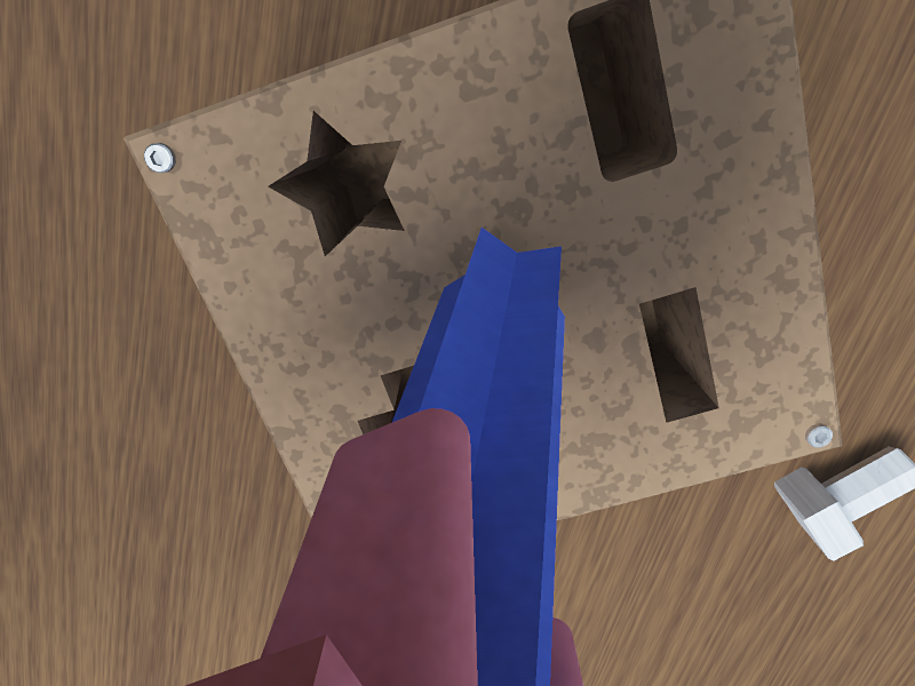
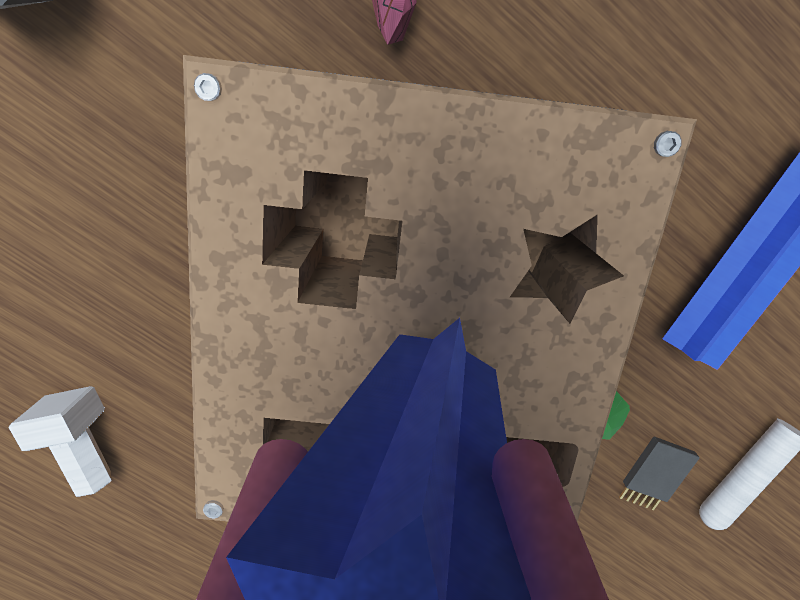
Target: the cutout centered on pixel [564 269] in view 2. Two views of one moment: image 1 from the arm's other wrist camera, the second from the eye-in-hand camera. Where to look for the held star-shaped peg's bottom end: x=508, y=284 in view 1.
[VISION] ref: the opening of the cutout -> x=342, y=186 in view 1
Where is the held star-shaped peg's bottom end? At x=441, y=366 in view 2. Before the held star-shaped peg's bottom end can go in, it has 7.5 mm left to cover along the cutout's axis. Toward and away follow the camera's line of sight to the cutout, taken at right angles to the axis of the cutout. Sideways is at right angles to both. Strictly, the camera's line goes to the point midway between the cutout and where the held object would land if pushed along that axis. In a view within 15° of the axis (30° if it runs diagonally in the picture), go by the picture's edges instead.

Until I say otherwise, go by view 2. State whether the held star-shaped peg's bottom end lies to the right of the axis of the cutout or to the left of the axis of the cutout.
Left
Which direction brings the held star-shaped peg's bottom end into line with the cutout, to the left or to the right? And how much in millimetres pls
35 mm right
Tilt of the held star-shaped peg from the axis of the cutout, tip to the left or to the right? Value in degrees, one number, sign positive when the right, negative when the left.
1
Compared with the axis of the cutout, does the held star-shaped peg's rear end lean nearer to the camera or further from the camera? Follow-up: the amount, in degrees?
16° nearer
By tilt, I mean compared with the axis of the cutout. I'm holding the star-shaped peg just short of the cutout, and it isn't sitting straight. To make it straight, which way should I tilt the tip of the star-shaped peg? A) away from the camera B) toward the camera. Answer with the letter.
B
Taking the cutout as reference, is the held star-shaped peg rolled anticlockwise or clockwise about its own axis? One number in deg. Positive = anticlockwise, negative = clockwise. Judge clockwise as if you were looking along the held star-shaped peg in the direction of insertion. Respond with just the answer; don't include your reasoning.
7
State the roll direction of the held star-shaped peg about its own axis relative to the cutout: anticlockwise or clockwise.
Anticlockwise
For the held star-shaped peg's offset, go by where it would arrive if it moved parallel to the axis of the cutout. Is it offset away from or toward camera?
Away
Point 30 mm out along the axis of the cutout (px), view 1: x=303, y=211
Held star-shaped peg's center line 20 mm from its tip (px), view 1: x=496, y=344
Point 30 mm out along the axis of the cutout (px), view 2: x=613, y=320
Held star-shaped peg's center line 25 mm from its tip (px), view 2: x=433, y=400
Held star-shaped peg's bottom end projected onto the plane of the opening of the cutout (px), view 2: x=439, y=352
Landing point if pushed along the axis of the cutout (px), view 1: x=505, y=274
